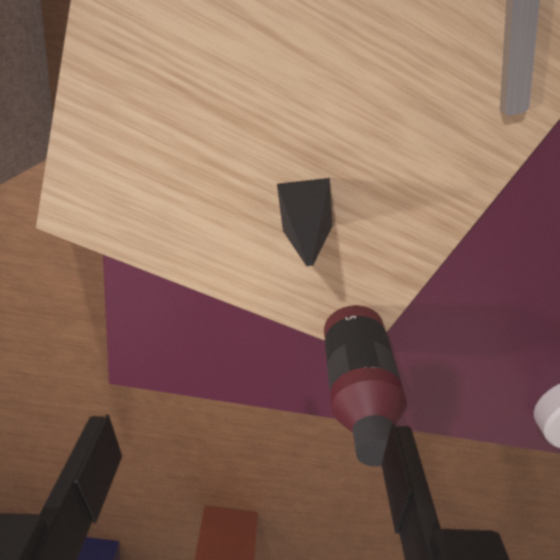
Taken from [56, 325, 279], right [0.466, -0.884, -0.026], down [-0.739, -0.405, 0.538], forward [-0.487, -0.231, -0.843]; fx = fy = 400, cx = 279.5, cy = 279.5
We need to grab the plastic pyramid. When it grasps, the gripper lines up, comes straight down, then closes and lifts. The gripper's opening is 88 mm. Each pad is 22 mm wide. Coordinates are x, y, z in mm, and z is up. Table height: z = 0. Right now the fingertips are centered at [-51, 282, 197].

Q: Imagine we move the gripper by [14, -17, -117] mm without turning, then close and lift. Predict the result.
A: It's held firmly, and lifts cleanly.

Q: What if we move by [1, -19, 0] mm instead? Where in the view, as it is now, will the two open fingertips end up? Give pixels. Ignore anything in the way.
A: [172, 451] and [434, 460]

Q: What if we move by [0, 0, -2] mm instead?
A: [118, 431] and [384, 439]

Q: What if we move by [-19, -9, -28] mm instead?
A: [150, 410] and [363, 417]
